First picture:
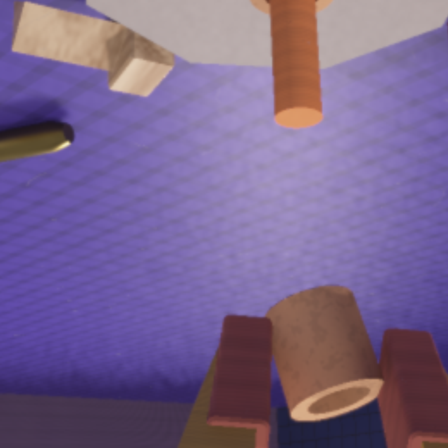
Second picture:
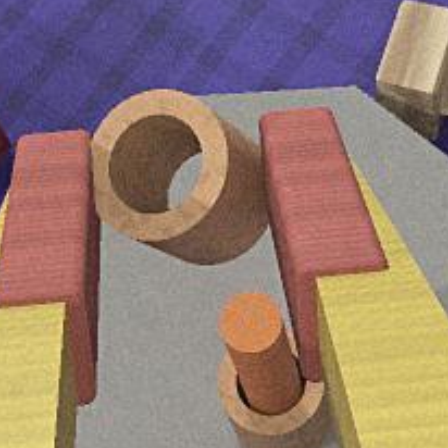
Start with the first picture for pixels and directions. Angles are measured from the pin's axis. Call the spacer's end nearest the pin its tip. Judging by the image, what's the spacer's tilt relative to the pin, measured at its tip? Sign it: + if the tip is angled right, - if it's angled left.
-14.2°

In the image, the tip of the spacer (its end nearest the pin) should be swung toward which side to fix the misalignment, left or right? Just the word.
right

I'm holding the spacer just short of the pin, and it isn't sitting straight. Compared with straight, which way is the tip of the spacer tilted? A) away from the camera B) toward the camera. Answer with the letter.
A

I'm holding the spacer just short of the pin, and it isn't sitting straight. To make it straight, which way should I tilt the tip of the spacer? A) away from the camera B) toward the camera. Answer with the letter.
B

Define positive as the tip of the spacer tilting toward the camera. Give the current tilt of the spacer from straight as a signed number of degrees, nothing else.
-10.5

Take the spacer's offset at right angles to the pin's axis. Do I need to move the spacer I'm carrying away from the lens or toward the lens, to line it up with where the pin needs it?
I need to move it toward the lens.

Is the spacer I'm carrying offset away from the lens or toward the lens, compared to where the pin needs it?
It's offset away from the lens.

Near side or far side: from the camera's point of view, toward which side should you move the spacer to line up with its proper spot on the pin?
Near side
